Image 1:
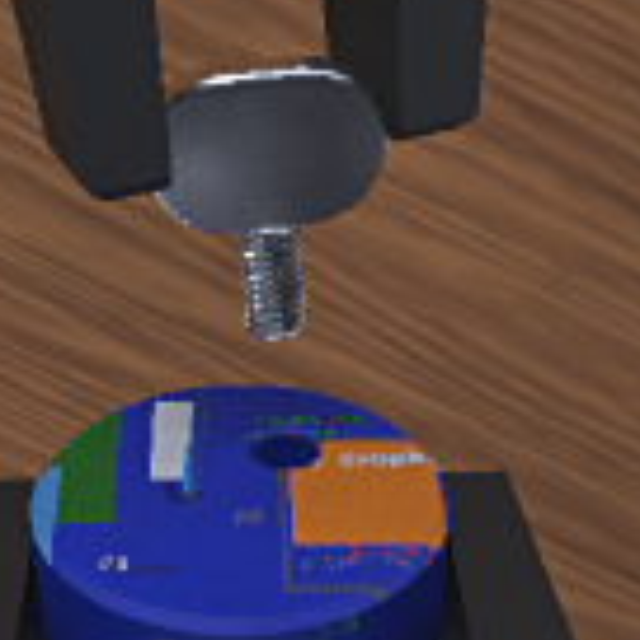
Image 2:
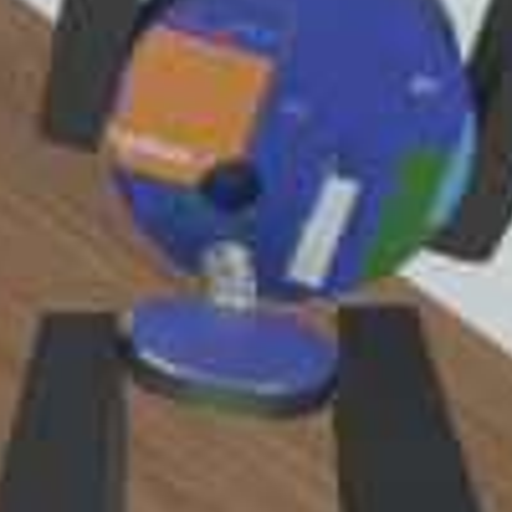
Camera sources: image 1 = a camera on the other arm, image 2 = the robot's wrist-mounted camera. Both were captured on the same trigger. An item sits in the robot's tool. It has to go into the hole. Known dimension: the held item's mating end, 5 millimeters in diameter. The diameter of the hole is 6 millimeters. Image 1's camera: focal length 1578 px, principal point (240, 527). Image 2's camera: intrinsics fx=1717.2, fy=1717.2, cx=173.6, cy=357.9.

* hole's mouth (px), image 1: (286, 447)
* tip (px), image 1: (275, 325)
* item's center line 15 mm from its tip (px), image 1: (266, 162)
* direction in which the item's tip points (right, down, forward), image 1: [0.06, 0.78, 0.62]
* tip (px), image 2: (227, 265)
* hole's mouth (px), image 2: (230, 189)
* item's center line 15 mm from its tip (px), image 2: (229, 348)
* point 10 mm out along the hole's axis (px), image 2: (225, 236)
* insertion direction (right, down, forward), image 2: [0.07, -0.52, 0.85]
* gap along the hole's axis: 11 mm
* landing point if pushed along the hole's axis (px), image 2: (231, 211)
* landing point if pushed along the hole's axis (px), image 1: (275, 433)
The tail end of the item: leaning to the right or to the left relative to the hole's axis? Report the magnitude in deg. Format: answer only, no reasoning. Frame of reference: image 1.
3 deg left
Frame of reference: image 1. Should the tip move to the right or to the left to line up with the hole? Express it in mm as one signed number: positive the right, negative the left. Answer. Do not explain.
1
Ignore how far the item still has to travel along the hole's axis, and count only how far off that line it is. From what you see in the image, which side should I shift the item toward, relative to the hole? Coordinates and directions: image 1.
The right
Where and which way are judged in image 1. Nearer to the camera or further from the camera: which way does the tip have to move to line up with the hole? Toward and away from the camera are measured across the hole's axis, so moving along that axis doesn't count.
nearer
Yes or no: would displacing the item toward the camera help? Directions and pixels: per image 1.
Yes
